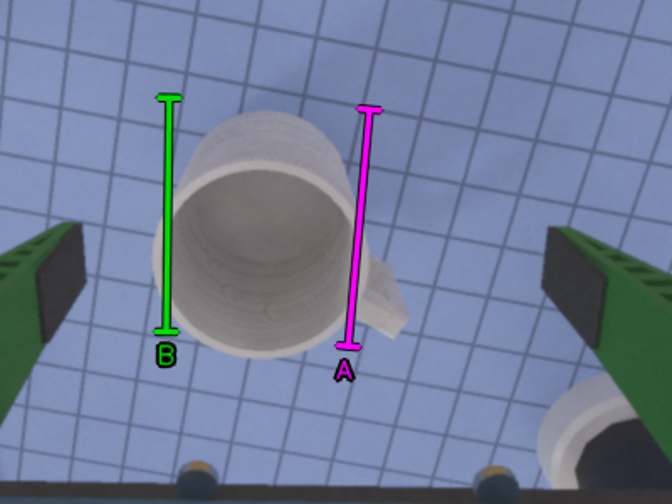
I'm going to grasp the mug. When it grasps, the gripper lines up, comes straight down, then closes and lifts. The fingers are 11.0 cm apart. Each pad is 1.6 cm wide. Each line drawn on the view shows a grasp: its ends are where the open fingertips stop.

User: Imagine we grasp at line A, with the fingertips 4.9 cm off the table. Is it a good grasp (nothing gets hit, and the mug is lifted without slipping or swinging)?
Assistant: Yes
